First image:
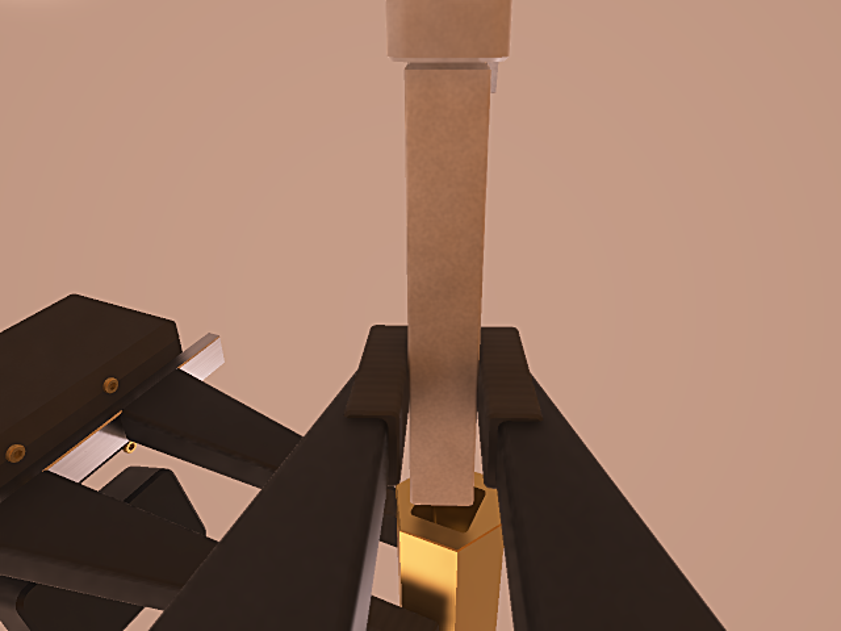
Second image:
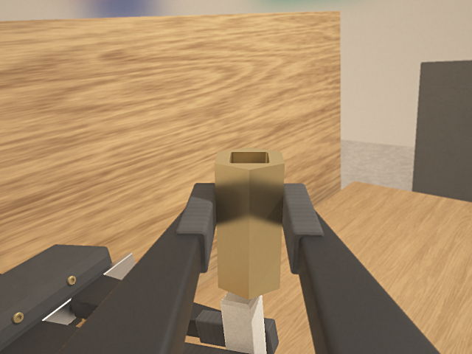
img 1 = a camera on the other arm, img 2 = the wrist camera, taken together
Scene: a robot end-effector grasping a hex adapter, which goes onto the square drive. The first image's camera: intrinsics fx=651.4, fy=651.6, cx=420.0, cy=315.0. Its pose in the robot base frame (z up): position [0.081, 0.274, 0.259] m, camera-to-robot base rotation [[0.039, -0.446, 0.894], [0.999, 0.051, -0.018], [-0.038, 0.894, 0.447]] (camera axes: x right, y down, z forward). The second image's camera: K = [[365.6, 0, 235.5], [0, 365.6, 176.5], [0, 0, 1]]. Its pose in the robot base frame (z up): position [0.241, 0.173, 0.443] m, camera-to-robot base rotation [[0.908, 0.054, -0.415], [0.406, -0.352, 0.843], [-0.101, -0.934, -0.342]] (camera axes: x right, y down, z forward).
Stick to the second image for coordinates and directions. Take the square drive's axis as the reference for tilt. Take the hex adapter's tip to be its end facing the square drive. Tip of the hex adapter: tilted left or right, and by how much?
Left by 5°

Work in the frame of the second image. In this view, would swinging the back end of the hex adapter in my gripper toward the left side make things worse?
No

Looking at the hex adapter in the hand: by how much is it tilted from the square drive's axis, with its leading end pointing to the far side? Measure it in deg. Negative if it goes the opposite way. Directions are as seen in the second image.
+2

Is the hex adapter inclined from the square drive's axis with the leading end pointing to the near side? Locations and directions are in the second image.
No

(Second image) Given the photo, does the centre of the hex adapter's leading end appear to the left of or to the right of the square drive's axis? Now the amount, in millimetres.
3.6 mm right

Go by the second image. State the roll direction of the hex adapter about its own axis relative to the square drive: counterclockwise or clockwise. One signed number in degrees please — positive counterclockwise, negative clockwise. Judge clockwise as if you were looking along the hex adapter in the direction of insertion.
+22

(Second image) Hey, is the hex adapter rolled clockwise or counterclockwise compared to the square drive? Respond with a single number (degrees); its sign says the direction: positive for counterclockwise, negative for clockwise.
+22

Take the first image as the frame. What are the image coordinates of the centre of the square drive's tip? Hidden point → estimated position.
(441, 488)

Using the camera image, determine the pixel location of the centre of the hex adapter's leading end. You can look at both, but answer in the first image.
(448, 502)

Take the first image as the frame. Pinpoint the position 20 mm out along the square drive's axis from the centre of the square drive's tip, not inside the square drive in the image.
(440, 558)

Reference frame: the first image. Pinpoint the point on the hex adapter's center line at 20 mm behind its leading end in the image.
(447, 562)

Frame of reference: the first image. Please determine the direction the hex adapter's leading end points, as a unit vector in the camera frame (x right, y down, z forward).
[0.00, -0.85, -0.52]

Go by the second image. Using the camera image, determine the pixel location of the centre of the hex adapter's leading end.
(248, 278)

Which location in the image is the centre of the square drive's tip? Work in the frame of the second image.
(241, 293)

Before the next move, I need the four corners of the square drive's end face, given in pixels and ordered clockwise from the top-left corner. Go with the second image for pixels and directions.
(234, 283), (258, 288), (248, 305), (222, 299)

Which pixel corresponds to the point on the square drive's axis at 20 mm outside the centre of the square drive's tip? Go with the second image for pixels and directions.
(236, 248)

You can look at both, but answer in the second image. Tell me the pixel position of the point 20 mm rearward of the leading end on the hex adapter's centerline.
(249, 231)

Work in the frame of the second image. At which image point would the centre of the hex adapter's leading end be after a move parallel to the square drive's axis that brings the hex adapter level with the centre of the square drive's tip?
(250, 293)

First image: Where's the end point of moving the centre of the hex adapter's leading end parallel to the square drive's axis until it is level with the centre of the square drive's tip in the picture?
(449, 477)
